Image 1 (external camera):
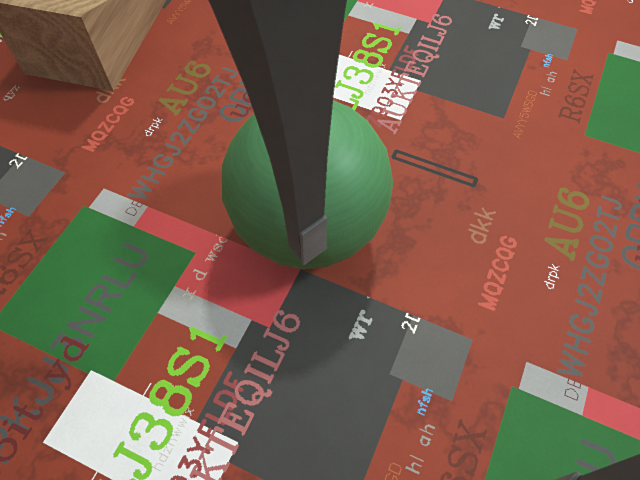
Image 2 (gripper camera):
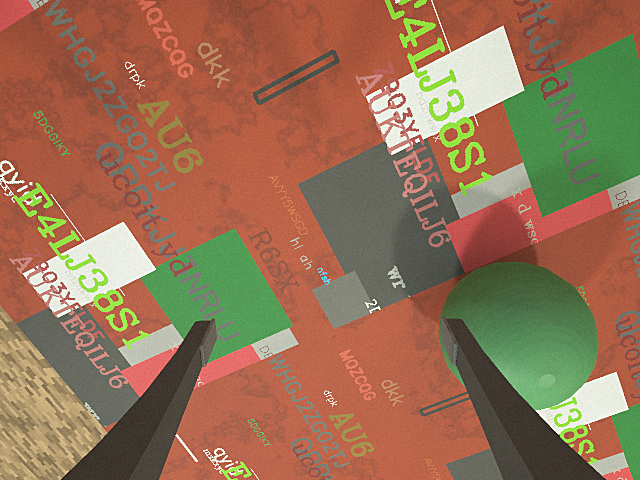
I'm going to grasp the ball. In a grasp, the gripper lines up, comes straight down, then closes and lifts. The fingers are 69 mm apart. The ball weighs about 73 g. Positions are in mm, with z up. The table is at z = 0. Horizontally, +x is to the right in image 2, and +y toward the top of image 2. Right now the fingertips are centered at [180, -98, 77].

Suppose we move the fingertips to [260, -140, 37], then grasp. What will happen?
It's held firmly, and lifts cleanly.

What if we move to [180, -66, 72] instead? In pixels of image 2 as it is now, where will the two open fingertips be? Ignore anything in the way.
[211, 225] and [447, 222]

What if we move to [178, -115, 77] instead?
[212, 375] and [427, 373]

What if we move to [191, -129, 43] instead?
[267, 348] and [439, 347]

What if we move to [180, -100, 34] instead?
[241, 275] and [414, 273]
